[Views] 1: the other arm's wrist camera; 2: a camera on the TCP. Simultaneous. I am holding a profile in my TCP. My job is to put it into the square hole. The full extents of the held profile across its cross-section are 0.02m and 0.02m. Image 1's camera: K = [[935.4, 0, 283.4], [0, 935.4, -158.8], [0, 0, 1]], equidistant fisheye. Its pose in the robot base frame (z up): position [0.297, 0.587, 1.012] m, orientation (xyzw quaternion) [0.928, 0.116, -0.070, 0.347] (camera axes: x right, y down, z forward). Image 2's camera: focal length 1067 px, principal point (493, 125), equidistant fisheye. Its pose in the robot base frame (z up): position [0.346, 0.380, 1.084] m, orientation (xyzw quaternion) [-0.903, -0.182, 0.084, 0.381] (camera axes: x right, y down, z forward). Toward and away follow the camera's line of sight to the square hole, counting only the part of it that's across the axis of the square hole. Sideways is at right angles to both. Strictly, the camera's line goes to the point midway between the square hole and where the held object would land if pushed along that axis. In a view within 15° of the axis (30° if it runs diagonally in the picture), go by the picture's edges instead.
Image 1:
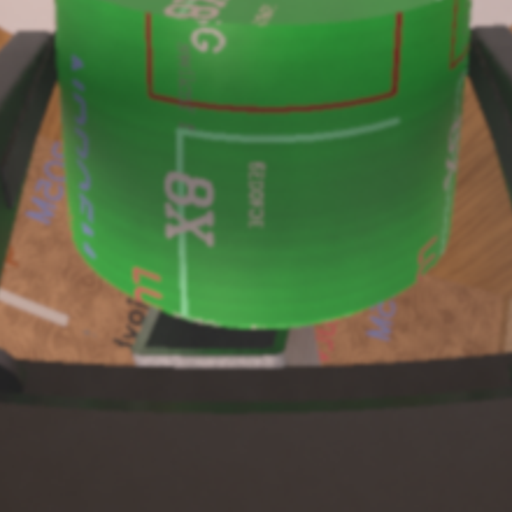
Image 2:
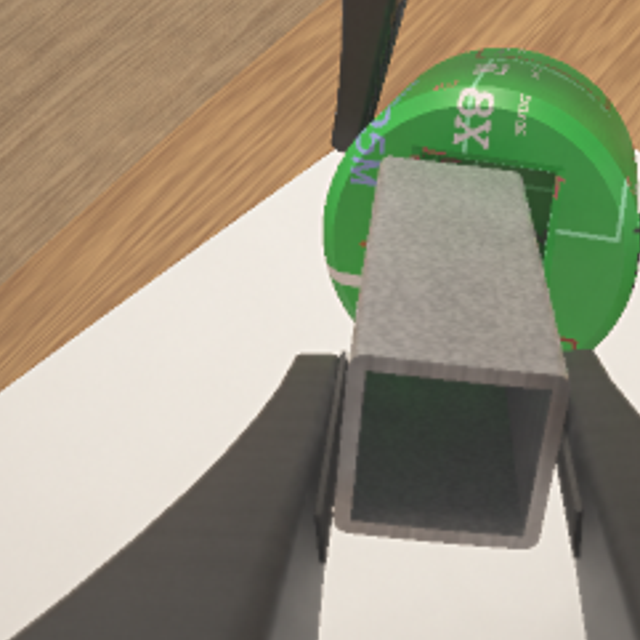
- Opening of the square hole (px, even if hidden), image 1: (255, 238)
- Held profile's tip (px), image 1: (220, 309)
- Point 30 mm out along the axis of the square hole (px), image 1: (254, 403)
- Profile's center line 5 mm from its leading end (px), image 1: (227, 337)
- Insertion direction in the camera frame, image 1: [0.02, -0.99, -0.16]
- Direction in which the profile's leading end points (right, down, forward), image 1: [-0.15, -0.98, -0.15]
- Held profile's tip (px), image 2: (443, 231)
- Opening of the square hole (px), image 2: (479, 229)
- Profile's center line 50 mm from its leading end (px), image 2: (447, 417)
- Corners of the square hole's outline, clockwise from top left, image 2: (419, 154), (555, 175), (537, 301), (407, 281)
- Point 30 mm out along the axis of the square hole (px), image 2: (447, 307)
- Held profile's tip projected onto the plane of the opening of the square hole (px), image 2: (454, 208)
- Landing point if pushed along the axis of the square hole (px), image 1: (219, 245)
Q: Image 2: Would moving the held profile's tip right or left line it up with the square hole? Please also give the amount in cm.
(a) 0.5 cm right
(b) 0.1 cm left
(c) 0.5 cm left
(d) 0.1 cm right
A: a
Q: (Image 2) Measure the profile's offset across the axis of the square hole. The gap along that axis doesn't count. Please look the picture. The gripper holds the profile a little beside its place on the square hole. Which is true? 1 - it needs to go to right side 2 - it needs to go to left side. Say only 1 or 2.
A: 1
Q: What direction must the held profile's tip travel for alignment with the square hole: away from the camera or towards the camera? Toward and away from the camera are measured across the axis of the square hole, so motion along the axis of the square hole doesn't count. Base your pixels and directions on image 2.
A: Away
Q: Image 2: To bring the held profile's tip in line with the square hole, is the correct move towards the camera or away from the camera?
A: Away
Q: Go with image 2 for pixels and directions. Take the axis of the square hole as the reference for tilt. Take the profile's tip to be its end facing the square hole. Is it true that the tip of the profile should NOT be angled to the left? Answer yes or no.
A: yes
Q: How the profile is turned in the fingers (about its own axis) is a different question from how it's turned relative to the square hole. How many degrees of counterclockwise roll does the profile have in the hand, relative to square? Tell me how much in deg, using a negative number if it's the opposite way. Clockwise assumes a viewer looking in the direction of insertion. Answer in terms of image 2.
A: -8
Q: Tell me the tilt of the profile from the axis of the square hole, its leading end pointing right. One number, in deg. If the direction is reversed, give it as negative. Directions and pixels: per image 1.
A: -10
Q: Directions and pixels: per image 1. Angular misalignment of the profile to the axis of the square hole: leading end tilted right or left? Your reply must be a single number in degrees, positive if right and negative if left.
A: -10
